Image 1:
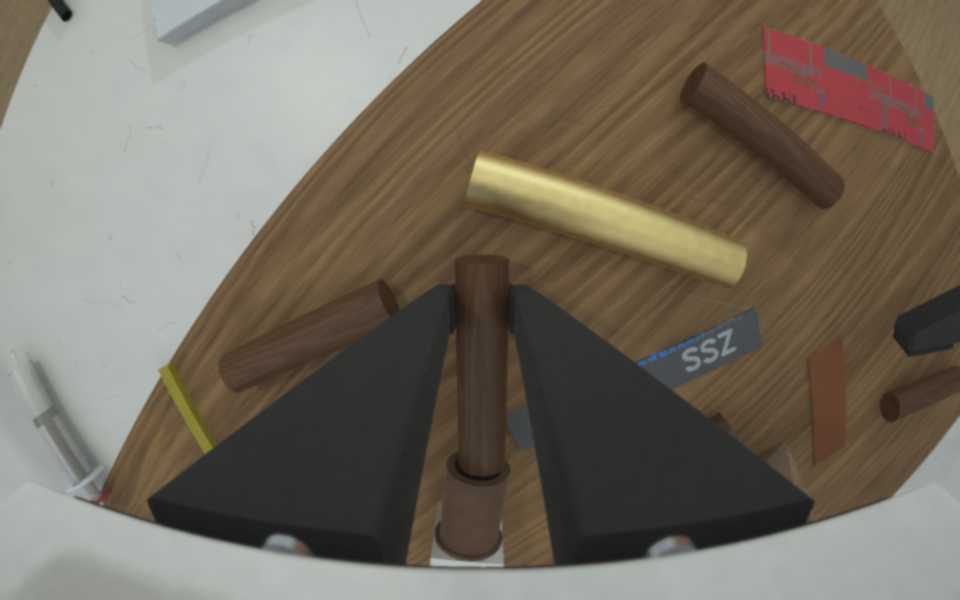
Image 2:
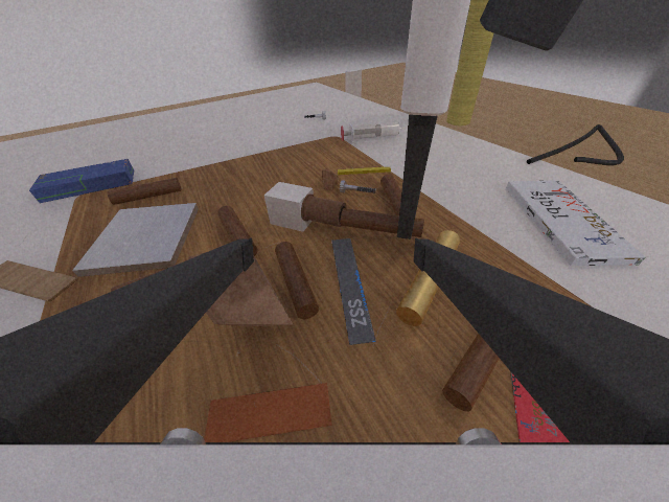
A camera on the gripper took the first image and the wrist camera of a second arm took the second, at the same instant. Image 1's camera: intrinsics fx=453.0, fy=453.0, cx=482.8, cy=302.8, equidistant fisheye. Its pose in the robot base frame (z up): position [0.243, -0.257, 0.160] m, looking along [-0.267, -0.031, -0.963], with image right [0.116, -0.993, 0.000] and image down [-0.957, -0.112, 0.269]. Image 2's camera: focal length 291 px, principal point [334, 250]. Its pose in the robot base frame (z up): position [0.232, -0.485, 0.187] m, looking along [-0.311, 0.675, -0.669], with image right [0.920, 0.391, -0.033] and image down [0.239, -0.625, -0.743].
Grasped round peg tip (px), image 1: [482, 462]
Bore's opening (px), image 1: [478, 466]
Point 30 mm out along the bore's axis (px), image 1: [488, 396]
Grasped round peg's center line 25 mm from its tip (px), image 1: [482, 404]
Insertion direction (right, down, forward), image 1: [-0.12, 0.96, 0.27]
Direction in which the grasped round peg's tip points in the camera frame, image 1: [0.00, 0.96, 0.27]
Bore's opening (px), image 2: [342, 214]
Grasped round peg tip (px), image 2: [342, 216]
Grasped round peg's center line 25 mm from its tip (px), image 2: [367, 220]
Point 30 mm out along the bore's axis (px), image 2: [371, 221]
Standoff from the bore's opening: 1.1 mm
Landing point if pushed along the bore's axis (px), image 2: [341, 216]
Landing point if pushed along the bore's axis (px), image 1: [481, 464]

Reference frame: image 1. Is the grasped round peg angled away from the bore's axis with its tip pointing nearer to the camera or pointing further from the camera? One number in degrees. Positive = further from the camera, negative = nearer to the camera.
1

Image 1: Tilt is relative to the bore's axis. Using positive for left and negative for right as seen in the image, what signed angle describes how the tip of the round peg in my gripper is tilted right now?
-7°

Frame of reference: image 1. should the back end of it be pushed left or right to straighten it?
right

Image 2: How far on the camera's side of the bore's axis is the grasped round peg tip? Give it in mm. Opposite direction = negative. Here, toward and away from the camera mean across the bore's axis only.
0.3
